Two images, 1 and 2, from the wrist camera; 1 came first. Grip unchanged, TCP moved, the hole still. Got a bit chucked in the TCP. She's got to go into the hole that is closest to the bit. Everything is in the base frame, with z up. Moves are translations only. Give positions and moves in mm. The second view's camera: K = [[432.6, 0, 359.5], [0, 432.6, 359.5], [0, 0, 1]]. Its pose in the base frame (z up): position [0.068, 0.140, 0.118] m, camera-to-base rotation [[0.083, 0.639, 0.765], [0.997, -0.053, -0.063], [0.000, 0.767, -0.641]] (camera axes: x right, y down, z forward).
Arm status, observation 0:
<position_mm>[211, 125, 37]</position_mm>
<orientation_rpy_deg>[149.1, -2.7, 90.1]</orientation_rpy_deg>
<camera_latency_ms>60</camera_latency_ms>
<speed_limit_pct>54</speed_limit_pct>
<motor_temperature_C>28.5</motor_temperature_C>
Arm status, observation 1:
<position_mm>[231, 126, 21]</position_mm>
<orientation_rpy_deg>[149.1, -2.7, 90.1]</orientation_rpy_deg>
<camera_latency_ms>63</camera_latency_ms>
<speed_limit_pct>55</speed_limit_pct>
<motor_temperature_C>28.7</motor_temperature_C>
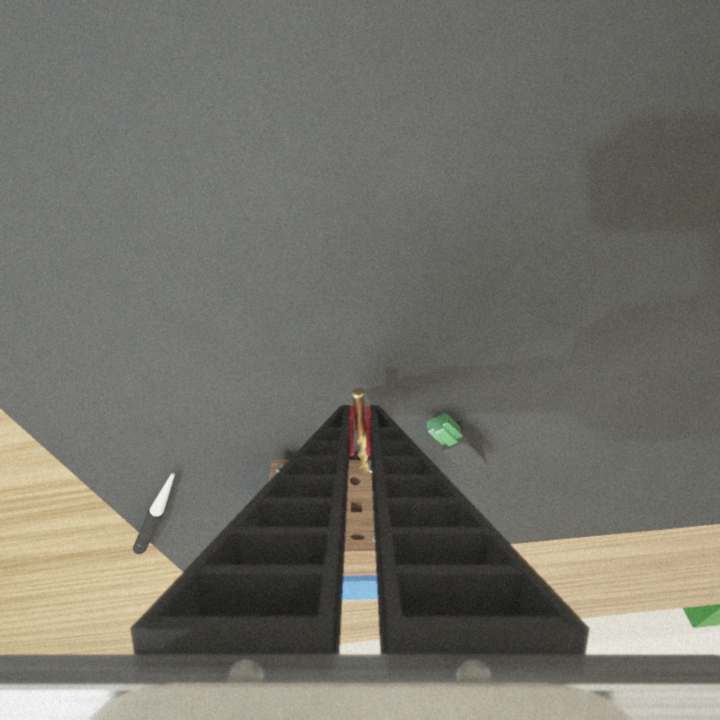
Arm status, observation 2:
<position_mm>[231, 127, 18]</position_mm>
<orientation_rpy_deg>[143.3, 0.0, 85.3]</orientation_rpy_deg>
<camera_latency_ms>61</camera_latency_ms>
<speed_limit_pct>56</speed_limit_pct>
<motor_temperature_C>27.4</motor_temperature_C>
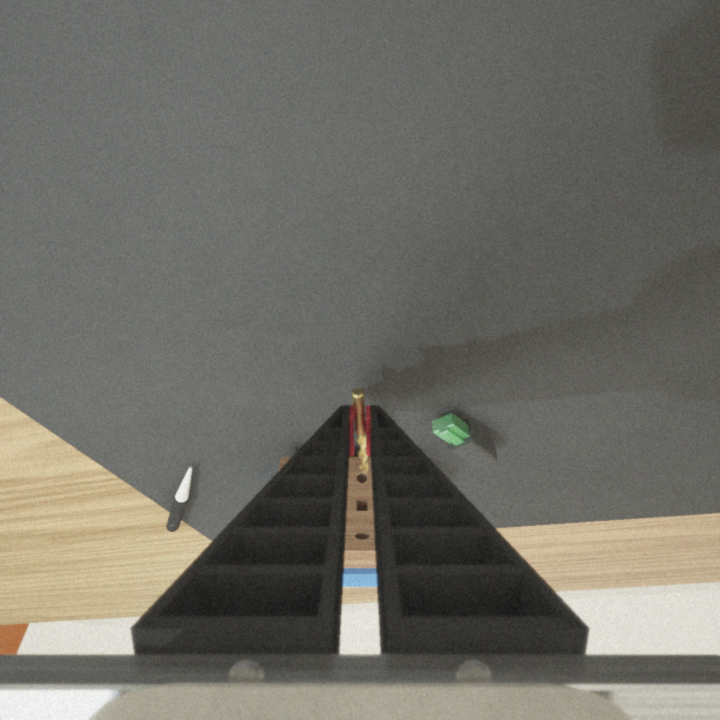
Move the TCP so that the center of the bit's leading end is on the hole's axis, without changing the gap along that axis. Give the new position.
[231, 126, 18]
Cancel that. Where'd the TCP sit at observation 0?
[211, 125, 37]
